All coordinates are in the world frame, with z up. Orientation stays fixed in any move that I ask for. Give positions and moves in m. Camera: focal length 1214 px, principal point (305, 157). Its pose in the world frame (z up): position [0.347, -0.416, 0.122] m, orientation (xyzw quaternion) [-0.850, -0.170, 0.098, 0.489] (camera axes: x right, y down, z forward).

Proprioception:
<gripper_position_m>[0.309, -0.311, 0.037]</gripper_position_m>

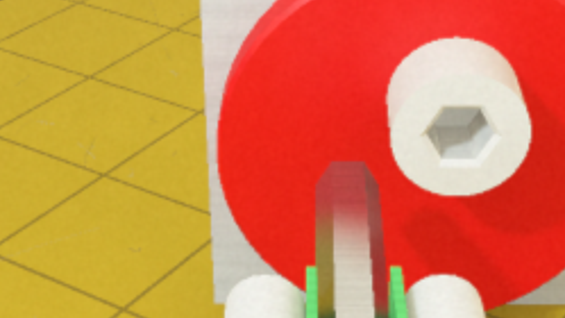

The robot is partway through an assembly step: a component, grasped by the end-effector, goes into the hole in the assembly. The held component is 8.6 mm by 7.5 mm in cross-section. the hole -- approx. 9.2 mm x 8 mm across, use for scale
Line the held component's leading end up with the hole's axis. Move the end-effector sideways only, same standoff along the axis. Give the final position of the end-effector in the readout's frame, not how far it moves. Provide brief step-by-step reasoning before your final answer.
Now at [0.309, -0.311, 0.037]
Move by [0.014, 0.006, 0.007]
x: 0.309 + 0.014 = 0.323
y: -0.311 + 0.006 = -0.305
z: 0.037 + 0.007 = 0.044
Final answer: [0.323, -0.305, 0.044]
